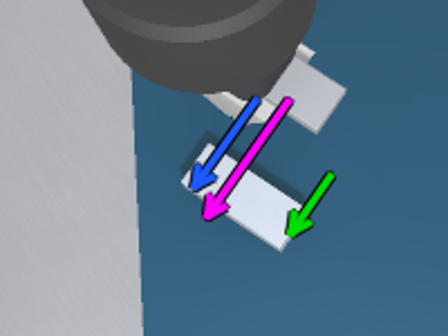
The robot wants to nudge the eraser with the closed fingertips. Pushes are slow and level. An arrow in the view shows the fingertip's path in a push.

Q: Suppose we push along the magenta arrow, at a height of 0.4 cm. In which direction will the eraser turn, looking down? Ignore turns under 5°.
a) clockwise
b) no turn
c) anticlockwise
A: c
